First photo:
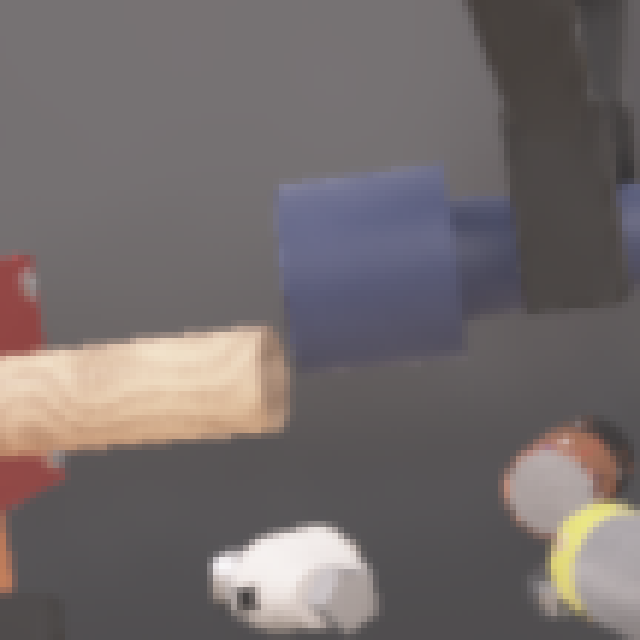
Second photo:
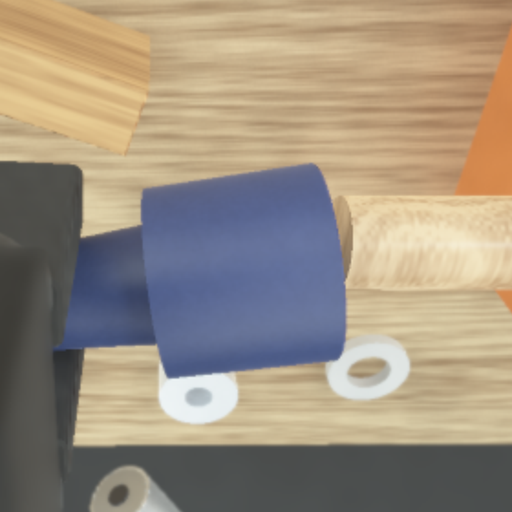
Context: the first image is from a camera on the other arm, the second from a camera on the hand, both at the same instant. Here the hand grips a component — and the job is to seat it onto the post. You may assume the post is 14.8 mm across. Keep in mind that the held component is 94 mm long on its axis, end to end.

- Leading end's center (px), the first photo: [291, 281]
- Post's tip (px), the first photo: [273, 377]
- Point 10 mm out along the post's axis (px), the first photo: [340, 370]
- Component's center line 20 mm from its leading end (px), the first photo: [435, 262]
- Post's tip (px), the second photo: [337, 242]
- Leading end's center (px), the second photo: [323, 262]
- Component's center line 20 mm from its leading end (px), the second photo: [176, 281]
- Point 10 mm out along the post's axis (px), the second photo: [274, 242]
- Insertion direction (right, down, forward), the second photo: [1.00, 0.01, -0.02]
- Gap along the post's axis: 6.2 mm
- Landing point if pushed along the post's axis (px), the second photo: [369, 262]
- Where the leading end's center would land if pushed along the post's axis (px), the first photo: [248, 286]

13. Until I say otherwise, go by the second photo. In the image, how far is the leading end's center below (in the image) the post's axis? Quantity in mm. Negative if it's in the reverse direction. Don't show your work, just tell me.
2.9

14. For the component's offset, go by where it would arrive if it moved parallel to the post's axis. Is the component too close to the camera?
Yes.

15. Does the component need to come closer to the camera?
No.

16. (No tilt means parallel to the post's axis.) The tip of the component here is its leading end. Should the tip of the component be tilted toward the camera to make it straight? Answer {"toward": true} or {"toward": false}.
{"toward": false}

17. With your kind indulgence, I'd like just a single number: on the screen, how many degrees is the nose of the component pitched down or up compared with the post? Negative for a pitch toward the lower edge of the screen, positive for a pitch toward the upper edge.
+8°

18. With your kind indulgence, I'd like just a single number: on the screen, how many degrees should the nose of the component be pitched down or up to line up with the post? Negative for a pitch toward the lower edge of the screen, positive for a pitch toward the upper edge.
-8°

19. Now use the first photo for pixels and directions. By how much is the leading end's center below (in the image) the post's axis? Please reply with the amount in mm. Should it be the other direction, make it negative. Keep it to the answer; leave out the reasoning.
-13.2

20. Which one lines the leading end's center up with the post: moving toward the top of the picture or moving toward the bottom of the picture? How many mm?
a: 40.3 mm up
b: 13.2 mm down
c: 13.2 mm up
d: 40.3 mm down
b
